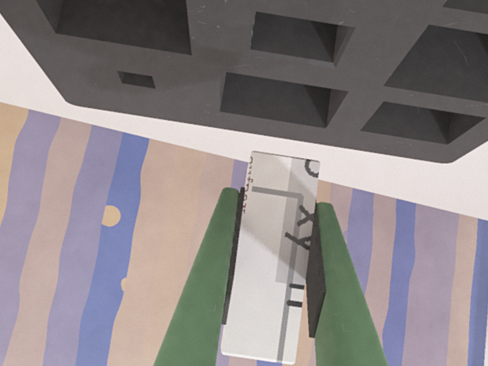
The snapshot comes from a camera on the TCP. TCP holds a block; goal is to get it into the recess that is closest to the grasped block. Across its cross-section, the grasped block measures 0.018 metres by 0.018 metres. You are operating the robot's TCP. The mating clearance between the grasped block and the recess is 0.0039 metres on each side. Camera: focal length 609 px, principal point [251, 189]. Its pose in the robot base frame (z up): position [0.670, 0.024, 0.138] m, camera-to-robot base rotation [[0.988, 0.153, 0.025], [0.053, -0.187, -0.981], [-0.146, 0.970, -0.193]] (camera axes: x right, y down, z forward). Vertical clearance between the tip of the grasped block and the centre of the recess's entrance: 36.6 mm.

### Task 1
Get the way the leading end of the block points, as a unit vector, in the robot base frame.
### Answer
[0.00, 0.00, -1.00]

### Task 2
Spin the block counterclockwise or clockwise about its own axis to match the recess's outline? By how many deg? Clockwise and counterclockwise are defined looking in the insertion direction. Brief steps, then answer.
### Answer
Across its leading end, its midline runs from [251, 158] to [313, 167]
Matched to the recess, that would run from [251, 158] to [313, 167]
So it's rolled about 0°
Answer: 0 degrees

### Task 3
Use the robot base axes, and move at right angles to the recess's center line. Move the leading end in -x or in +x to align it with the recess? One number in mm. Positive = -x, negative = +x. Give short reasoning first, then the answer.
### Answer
Move right ≈ -0.9 mm, along [1.00, 0.07, 0.00]
Move away from the camera ≈ 2.2 mm, along [0.07, -1.00, 0.00]
x: -0.9 × 1.0 + 2.2 × 0.07 = -0.7 mm
Answer: +0.7

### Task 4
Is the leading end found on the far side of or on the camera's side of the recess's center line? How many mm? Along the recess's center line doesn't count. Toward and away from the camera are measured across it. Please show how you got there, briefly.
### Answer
Leading end at [282, 163], recess at [296, 41]
Gap along the axis ≈ 36.6 mm
Pushed straight in, it lands at [300, 38]
Its miss has a component of 3.4 px towards the camera
Scale that way ≈ 1.55 px/mm
Offset = 3.4 / 1.55 = 2.2 mm
Answer: Camera's side, 2.2 mm
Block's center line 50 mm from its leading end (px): [256, 350]
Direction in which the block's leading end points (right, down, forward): [0.14, -0.97, 0.19]
